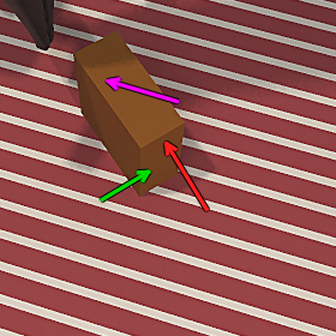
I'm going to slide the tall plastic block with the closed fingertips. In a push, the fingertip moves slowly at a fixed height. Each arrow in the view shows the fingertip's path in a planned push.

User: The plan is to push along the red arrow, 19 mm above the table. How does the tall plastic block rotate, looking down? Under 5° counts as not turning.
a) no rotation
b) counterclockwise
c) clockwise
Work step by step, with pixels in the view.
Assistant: The push goes from (206, 209) to (166, 143).
In the view, it goes mostly up.
The center of mass is at (128, 117). Projected to the push's height, it's at (128, 128).
The push's line passes right of the center of mass.
Pushing up, right of the center of mass, turns it counterclockwise.
Answer: b
